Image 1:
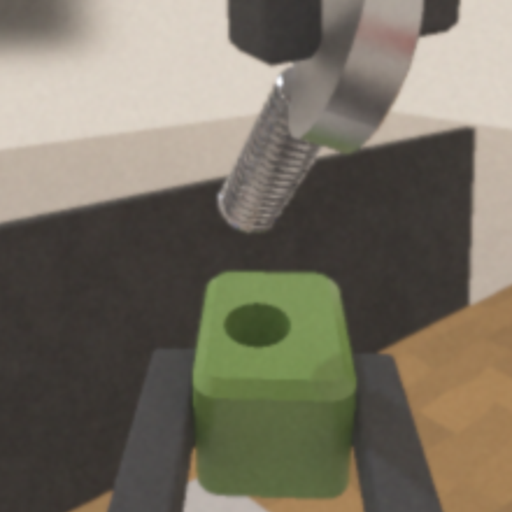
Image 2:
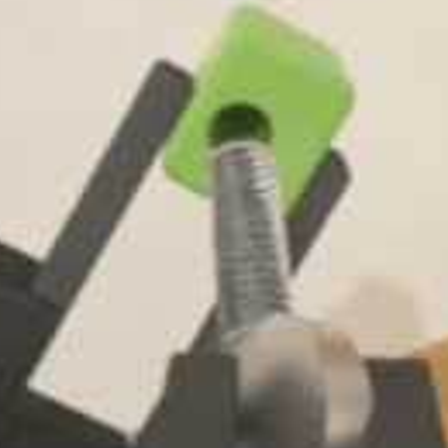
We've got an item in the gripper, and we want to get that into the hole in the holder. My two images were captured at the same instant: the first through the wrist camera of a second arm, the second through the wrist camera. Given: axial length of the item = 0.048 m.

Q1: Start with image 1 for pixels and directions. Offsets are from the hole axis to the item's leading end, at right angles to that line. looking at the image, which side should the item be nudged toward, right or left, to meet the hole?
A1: right

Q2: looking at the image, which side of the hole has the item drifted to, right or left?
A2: left

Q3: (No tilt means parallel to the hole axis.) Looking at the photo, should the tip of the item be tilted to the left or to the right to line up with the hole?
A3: To the right.

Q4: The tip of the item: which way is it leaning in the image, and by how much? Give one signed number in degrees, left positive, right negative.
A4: 19°

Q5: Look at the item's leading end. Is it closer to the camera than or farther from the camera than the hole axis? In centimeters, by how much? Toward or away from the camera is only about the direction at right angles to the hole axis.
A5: 0.33 cm farther

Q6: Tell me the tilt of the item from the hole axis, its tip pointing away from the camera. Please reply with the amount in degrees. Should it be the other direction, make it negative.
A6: +27

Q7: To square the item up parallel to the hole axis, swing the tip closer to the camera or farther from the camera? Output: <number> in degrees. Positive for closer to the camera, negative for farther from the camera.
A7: +27
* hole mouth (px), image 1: (257, 324)
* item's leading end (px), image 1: (247, 207)
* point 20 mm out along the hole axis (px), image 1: (257, 213)
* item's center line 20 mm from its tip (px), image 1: (294, 124)
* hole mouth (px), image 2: (240, 133)
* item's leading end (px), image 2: (241, 160)
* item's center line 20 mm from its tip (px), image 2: (254, 293)
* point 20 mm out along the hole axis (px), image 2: (240, 186)
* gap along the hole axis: 1.93 cm
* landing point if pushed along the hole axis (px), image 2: (241, 112)
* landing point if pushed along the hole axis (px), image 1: (247, 311)
